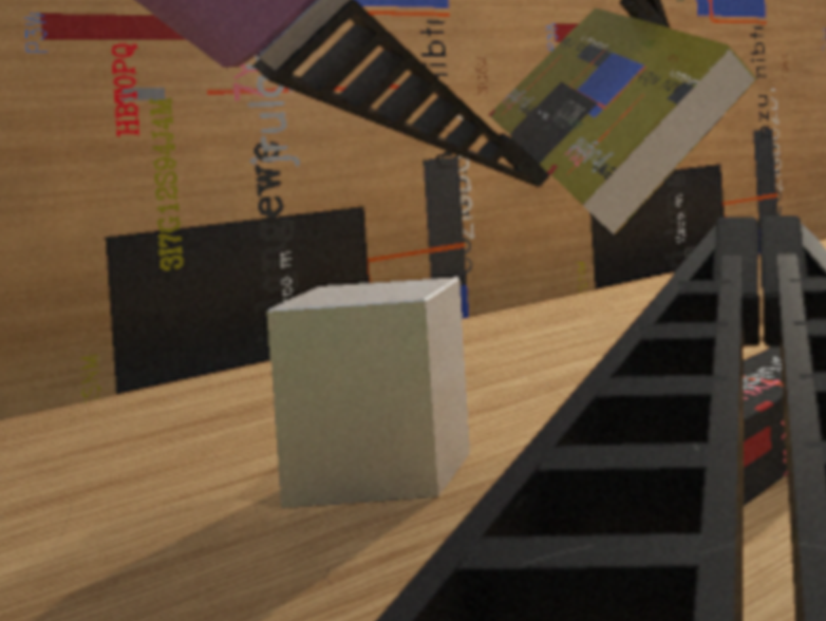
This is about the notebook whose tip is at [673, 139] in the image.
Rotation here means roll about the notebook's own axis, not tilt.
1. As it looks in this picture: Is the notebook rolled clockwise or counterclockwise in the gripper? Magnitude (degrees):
0°
